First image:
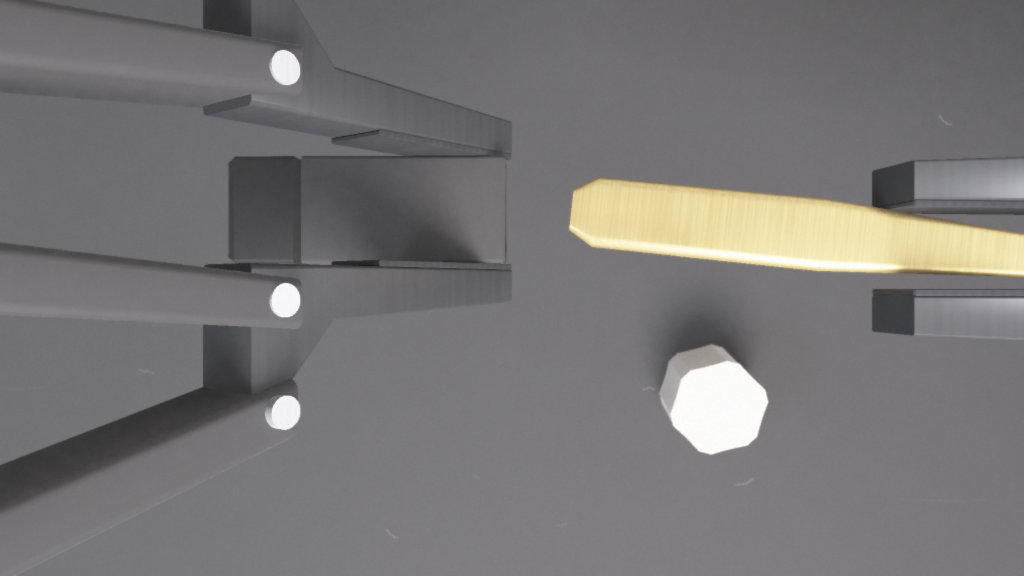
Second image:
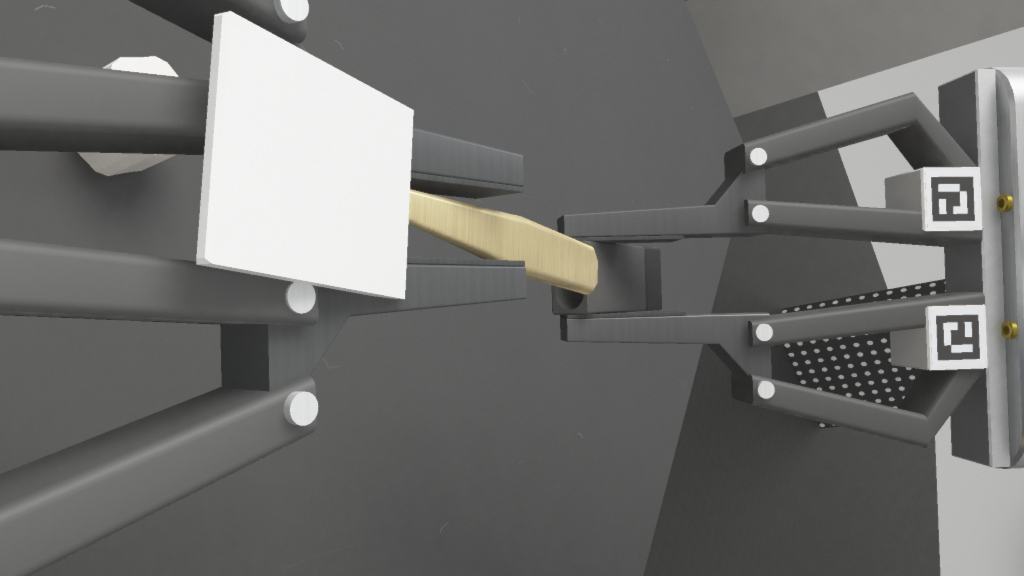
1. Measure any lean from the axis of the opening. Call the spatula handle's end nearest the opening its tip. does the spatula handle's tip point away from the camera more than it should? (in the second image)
yes
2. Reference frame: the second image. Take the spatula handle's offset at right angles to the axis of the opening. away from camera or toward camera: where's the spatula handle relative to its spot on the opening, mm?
toward camera, 13.0 mm
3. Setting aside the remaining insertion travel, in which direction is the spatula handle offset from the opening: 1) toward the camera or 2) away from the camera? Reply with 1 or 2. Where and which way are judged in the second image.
1
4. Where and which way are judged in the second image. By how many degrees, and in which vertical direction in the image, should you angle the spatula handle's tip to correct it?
7° up
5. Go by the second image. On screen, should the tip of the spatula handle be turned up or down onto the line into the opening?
up
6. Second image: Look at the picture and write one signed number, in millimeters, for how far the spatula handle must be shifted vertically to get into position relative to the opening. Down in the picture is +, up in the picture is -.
+1.6 mm
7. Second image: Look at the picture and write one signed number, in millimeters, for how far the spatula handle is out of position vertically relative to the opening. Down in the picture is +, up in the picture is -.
-1.6 mm
